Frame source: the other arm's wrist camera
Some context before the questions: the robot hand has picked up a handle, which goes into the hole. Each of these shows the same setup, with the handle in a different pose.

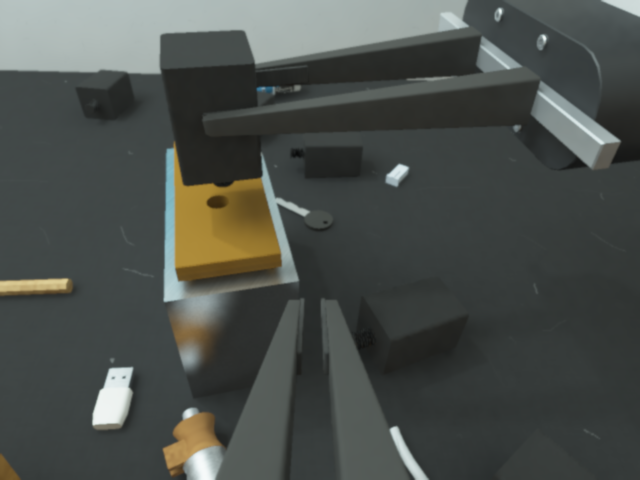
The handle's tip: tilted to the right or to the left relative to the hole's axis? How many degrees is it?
Right, 0.3°
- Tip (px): (223, 181)

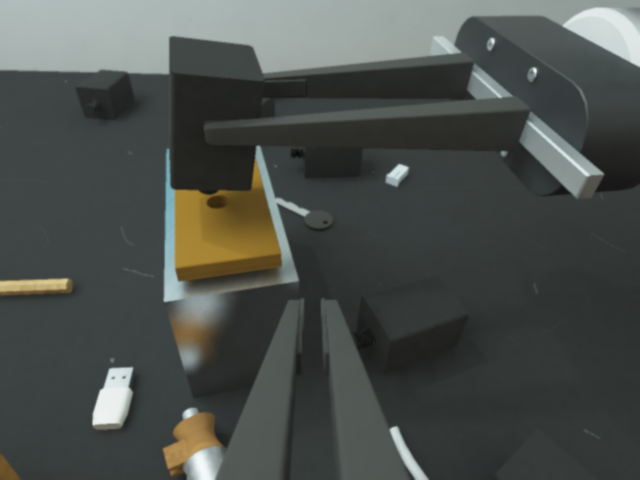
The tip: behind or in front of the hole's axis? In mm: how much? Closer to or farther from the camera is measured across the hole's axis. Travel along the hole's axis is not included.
In front, 1.3 mm
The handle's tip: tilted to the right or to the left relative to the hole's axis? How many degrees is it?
Left, 9.5°
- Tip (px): (208, 188)

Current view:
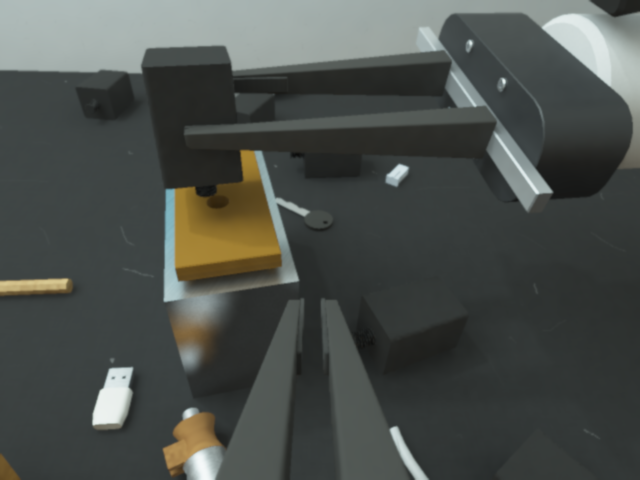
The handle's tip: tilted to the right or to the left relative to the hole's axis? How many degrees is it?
Left, 0.7°
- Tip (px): (206, 192)

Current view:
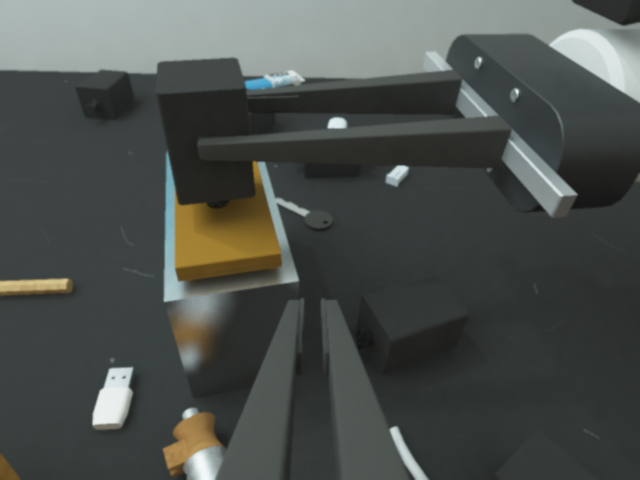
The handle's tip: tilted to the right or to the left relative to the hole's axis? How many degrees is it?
Right, 0.1°
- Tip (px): (218, 201)

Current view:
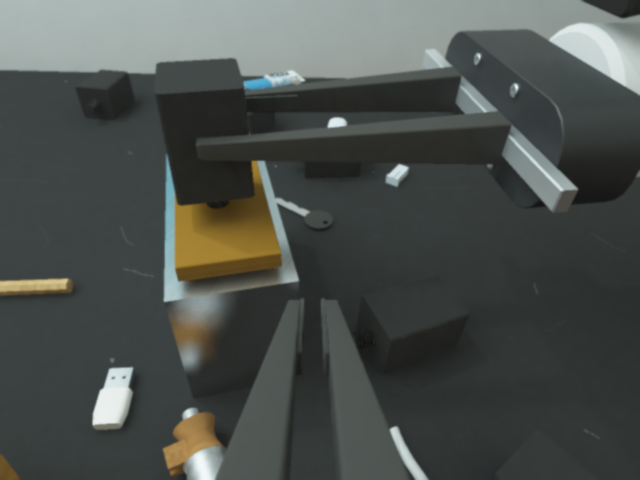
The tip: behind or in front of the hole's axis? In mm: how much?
0.0 mm
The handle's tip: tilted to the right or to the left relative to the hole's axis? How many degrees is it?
Right, 0.3°
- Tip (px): (217, 201)

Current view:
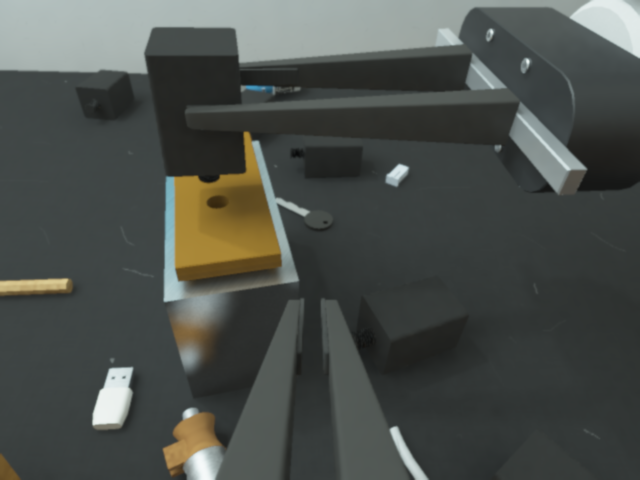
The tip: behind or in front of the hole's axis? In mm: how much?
Behind, 3.1 mm
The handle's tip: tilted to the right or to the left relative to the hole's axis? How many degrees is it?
Left, 1.6°
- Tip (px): (209, 177)

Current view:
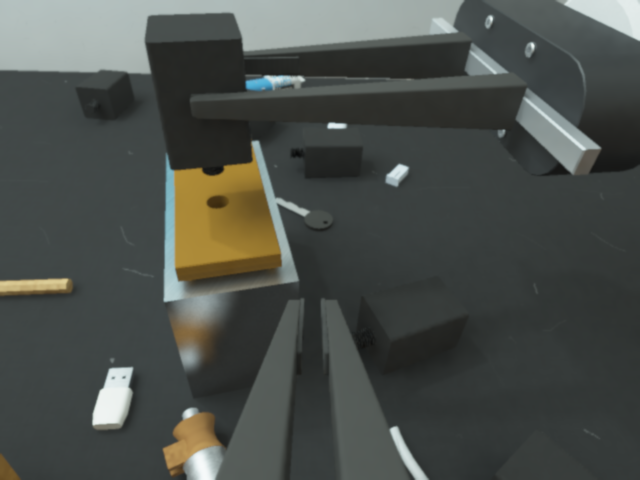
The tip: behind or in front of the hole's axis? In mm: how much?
0.0 mm
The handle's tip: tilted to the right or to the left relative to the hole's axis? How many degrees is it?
0.0°
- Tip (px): (213, 170)
